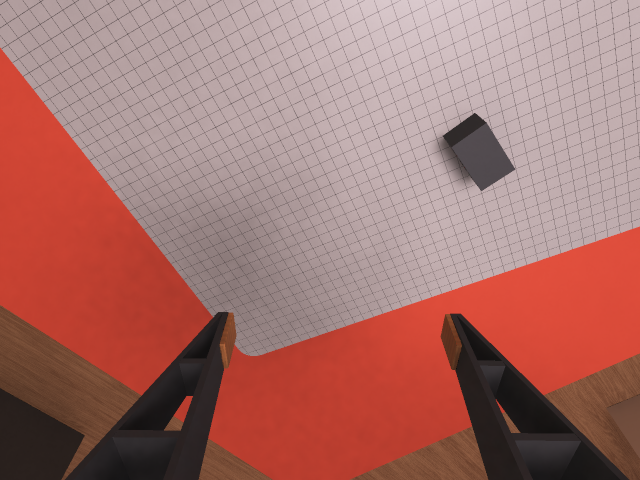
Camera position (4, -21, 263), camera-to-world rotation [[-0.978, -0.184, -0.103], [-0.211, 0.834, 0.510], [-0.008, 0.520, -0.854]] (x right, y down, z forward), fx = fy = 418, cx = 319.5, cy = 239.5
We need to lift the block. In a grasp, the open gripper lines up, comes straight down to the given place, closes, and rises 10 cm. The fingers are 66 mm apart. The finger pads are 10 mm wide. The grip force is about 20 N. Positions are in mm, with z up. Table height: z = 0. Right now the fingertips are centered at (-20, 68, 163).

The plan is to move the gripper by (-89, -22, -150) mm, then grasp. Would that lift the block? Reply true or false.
true

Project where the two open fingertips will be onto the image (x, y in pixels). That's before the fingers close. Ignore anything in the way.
(426, 153) and (532, 153)

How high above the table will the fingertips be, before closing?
13 mm
